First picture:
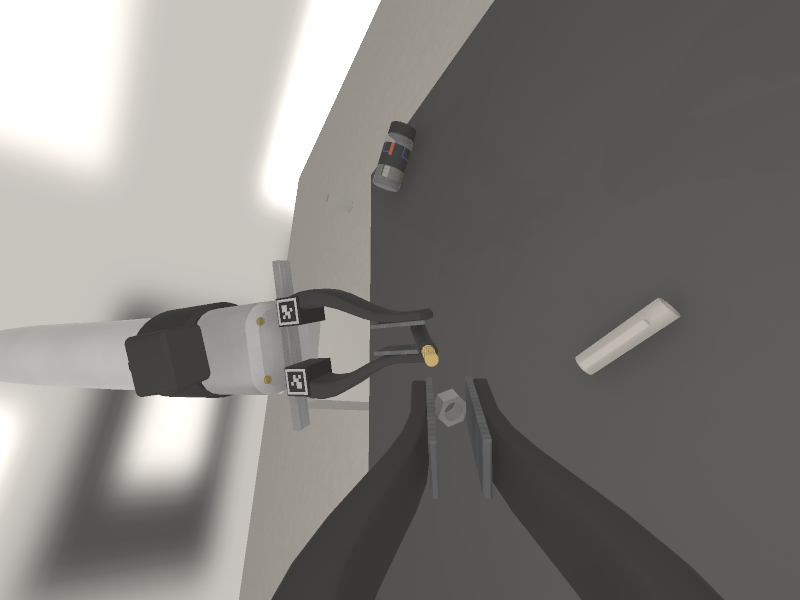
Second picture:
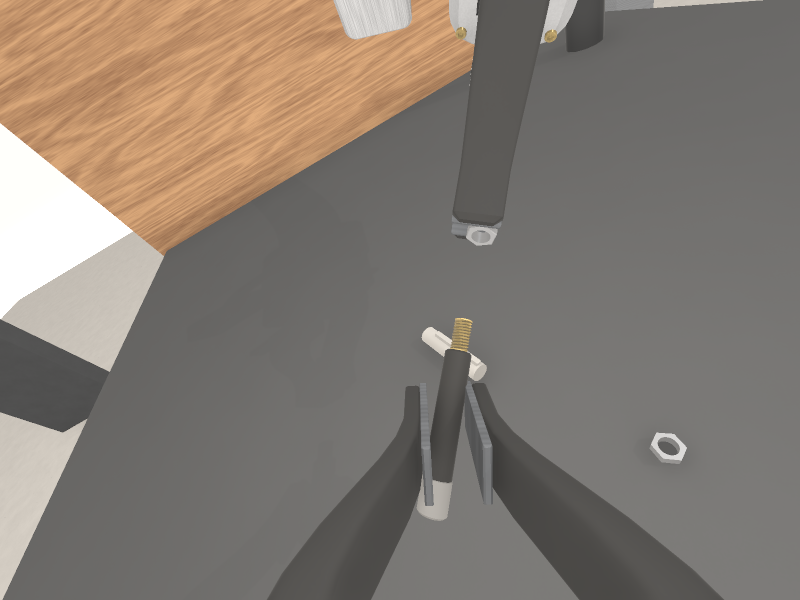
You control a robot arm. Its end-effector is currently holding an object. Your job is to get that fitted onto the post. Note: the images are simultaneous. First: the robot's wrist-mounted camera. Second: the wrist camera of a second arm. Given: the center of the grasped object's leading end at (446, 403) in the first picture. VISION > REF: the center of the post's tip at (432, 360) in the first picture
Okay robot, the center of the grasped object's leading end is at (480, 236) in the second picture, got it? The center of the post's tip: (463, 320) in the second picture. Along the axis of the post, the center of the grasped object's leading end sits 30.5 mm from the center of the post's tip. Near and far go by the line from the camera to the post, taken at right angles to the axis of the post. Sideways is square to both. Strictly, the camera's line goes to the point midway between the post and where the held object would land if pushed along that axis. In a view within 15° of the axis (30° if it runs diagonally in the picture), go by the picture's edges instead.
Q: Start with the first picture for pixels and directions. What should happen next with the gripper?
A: Swing the object's tail end 13° to the left and 5° toward the viewer, pivoting on its leading end. Move the object 1 mm to the right and 1 mm toward the viewer. Then slide it straight on.
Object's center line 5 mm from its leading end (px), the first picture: (453, 411)
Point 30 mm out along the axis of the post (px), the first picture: (448, 399)
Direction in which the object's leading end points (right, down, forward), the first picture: [-0.33, -0.22, 0.92]
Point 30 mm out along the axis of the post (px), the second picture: (477, 238)
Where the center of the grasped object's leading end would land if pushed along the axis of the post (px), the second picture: (467, 320)
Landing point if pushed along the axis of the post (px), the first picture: (430, 363)
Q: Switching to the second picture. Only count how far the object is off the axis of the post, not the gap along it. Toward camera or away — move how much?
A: 1 mm away from the camera.
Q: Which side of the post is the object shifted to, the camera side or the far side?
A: The camera side, 1 mm.
